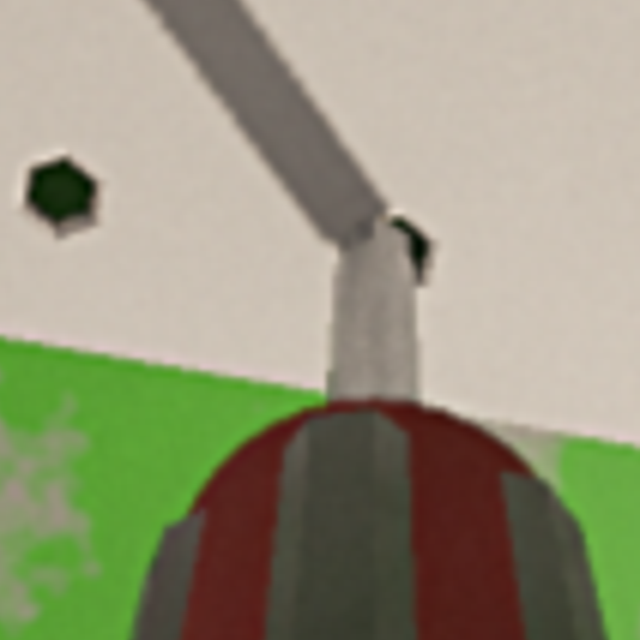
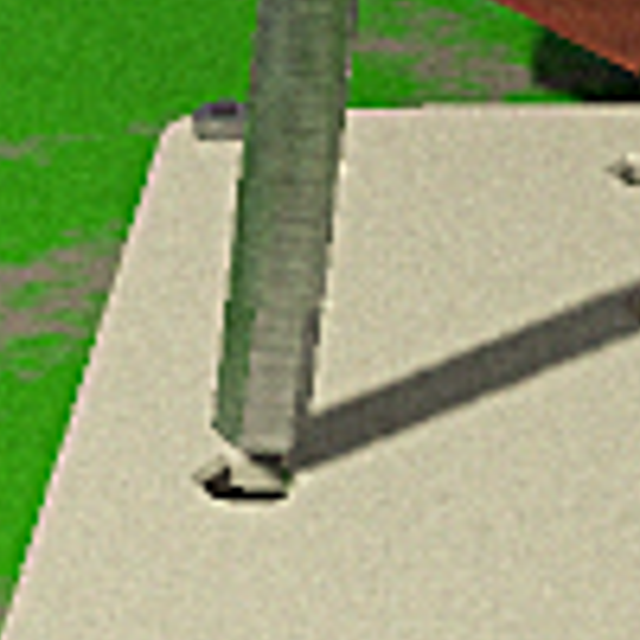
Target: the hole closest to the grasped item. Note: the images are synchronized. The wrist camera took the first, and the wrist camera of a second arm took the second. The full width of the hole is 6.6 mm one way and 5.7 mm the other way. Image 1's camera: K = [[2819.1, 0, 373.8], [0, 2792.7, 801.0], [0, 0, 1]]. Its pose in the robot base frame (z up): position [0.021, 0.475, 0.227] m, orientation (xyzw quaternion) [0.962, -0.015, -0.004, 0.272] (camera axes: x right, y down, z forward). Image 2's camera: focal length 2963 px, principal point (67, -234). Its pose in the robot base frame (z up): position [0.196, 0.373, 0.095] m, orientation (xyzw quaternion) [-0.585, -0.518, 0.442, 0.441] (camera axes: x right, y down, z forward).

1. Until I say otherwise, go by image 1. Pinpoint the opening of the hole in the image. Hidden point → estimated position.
(392, 254)

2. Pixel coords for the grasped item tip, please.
(373, 253)

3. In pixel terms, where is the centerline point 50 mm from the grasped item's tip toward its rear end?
(373, 414)

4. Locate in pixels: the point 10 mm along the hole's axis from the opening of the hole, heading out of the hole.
(393, 299)

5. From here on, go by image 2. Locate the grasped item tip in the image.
(259, 437)

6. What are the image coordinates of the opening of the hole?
(250, 475)

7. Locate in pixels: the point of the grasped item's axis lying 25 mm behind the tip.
(300, 71)

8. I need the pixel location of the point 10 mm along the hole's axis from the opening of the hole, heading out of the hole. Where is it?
(243, 331)

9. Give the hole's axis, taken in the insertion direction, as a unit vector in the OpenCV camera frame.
[0.06, 0.97, 0.22]

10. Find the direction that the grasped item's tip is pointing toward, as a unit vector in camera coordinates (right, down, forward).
[-0.09, 0.97, 0.21]

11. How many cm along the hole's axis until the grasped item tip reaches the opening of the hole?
0.19 cm

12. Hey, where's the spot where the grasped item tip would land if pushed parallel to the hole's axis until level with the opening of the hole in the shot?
(260, 464)

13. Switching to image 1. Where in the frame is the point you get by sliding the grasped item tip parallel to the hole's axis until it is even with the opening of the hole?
(373, 244)

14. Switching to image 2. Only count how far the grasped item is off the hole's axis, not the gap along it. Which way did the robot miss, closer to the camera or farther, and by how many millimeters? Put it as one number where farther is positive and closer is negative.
+1.6 mm

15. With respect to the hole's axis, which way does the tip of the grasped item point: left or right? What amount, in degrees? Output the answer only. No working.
left, 8.5°

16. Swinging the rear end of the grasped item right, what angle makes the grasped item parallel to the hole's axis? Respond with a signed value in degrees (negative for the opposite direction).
-8.5

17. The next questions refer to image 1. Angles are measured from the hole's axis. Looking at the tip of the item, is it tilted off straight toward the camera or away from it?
Away

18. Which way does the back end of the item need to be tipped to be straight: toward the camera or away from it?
The back end needs to be tipped away from the camera.
